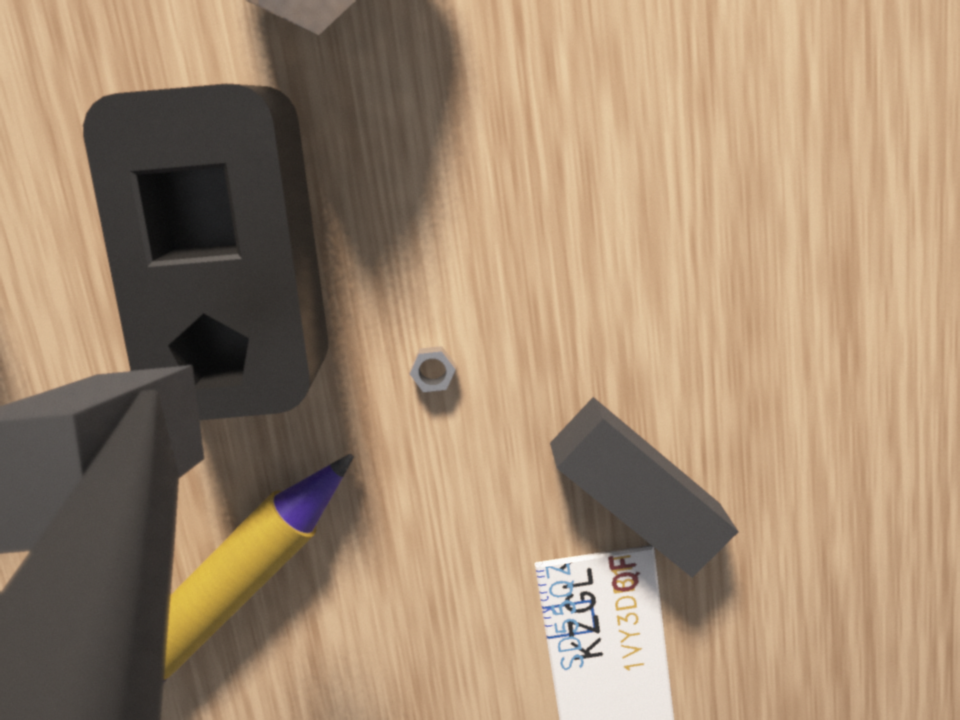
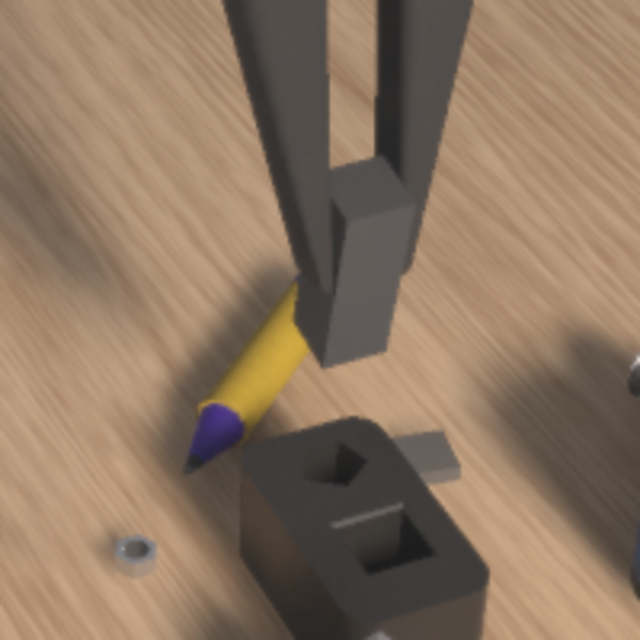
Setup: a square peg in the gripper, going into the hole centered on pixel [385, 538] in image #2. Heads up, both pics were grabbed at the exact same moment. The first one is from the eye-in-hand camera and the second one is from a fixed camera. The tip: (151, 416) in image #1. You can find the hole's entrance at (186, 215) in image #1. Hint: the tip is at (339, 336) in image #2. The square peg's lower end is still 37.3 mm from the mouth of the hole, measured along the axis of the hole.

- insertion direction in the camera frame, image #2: [0.01, 0.68, 0.74]
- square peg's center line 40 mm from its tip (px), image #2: (362, 204)
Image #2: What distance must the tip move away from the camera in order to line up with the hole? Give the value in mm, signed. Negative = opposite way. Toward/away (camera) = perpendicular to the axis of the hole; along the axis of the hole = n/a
-25.8
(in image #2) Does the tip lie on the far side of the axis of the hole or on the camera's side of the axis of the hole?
far side
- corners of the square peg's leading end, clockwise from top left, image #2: (292, 320), (355, 303), (386, 352), (322, 369)
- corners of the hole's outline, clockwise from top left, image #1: (134, 175), (222, 167), (236, 254), (151, 262)
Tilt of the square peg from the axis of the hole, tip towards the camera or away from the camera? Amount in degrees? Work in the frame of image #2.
away, 8°
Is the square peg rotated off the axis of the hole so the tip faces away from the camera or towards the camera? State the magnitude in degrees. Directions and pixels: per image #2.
away, 8°
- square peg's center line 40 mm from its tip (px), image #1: (35, 476)
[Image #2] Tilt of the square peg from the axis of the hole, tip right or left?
left
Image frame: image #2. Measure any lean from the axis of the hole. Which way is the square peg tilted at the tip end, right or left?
Left
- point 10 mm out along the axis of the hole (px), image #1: (171, 222)
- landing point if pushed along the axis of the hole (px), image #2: (331, 462)
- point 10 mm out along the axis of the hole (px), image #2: (388, 506)
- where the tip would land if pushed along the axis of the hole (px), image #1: (209, 356)
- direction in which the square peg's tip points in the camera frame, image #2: [-0.06, 0.57, 0.82]
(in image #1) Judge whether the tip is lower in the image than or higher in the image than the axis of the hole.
lower
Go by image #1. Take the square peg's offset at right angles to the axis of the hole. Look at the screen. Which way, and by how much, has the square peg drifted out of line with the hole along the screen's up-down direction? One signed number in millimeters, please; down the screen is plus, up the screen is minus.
+29.2 mm
